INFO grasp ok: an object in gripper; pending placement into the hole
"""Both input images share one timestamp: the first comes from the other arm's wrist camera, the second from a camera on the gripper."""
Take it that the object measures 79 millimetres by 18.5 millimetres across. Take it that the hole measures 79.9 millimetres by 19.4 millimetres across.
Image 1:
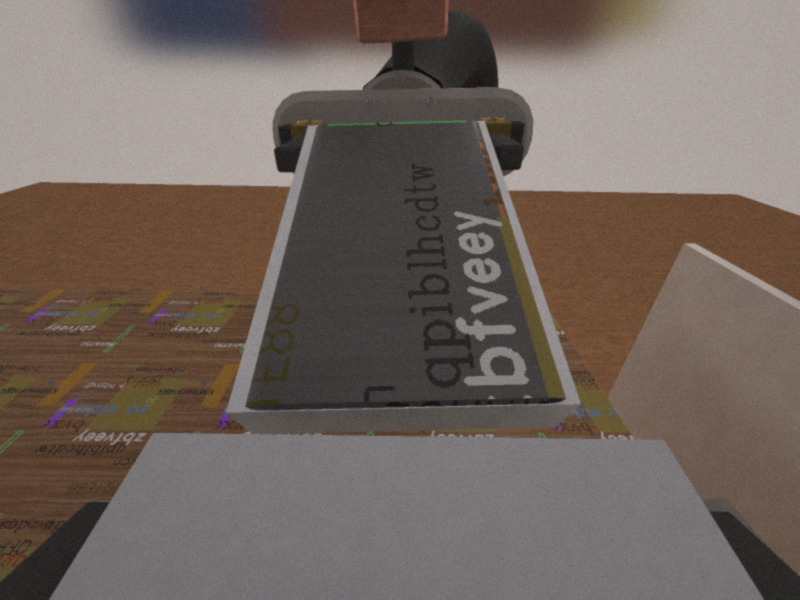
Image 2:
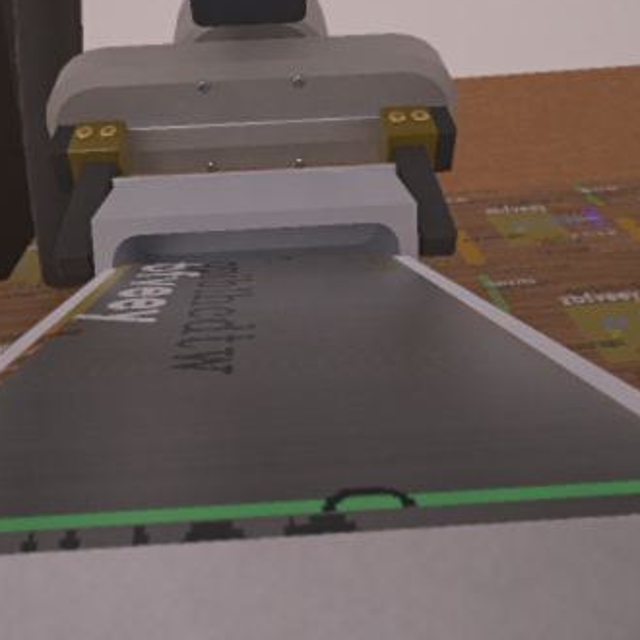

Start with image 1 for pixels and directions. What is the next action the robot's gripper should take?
Tilt the object's back end 15 deg to the far side, pivoting on its tip. Move the object 2.8 mm to the near side. Then guide it straight in.

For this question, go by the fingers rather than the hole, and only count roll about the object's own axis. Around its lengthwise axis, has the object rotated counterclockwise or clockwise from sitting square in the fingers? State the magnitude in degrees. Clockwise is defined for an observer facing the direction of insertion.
0 deg
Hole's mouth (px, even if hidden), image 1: (405, 475)
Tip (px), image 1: (405, 420)
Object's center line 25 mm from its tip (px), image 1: (403, 331)
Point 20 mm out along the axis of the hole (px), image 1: (405, 393)
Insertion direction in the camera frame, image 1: [-0.01, 0.62, -0.79]
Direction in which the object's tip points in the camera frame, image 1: [0.02, 0.80, -0.60]
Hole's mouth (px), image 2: (257, 262)
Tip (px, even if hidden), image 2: (257, 295)
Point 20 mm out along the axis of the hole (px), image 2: (257, 295)
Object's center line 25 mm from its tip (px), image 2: (260, 318)
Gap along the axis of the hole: 14.2 mm
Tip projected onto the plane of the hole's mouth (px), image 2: (257, 271)
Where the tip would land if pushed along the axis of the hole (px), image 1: (405, 481)

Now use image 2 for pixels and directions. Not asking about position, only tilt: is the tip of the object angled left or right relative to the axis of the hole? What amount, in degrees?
Left, 1 deg
